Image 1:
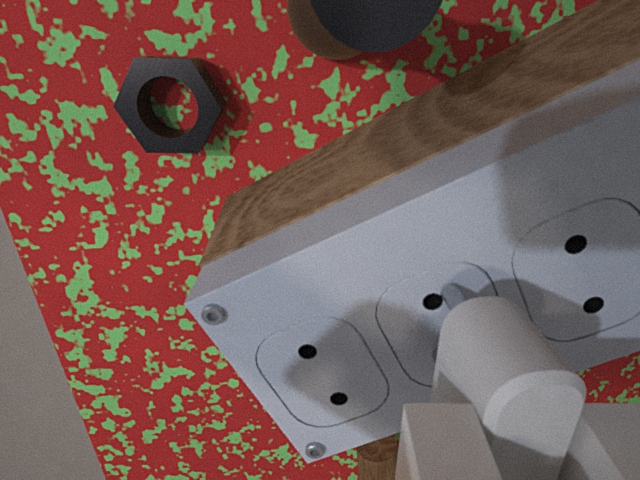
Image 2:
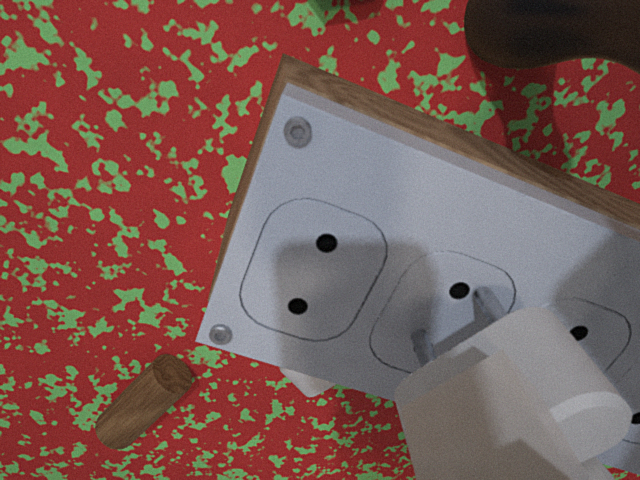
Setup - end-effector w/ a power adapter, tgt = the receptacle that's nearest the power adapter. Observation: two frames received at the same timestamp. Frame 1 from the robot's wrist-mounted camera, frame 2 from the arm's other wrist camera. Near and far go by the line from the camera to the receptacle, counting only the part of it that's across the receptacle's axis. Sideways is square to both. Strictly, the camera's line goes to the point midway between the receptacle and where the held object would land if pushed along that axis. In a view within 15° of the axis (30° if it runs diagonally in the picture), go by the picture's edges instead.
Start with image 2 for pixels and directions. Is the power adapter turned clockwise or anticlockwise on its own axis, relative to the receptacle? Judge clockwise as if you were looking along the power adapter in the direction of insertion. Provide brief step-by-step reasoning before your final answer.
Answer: Across its tip, its midline runs from [411, 338] to [489, 287]
Matched to the receptacle, that would run from [426, 346] to [474, 277]
So it's rolled about 27° clockwise
Answer: clockwise

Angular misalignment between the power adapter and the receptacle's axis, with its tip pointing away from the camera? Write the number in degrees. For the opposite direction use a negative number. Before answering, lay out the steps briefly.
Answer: If it were straight, the power adapter would be seen about 39° from end-on
It's seen about 45° from end-on
Its tail end leans 45 - 39 = 6° further from the camera, so its tip points nearer to the camera
Answer: -6

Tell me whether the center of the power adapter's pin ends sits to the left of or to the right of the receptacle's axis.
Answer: right

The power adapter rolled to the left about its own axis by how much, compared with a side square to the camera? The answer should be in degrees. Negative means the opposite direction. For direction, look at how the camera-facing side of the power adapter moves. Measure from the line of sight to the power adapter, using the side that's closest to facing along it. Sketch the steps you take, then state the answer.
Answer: Across its tip, its midline runs from [411, 338] to [489, 287]
Square to the camera, that would run from [406, 332] to [493, 294]
So it's rolled about 12° to the left
Answer: 12

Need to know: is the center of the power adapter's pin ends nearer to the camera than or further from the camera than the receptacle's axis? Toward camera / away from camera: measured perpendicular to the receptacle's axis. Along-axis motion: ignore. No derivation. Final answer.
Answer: nearer

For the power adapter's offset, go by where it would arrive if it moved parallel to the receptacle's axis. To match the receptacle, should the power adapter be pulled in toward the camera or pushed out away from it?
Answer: Pushed out

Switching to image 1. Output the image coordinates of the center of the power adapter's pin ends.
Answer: [443, 322]

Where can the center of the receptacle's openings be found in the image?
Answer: [445, 329]

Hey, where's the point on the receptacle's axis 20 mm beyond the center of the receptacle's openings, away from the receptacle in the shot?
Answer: [468, 386]

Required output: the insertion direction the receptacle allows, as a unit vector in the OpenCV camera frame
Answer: [0.01, -0.44, 0.90]

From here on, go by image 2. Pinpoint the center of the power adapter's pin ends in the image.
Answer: [449, 313]

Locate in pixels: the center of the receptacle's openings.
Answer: [440, 320]

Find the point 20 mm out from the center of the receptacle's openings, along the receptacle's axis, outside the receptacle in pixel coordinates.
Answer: [464, 376]

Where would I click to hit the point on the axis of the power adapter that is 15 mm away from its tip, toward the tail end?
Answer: [471, 358]

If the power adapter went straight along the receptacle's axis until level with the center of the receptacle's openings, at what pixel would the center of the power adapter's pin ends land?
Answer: [447, 310]

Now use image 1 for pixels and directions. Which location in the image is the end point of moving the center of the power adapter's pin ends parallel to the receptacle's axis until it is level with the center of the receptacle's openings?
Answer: [442, 319]
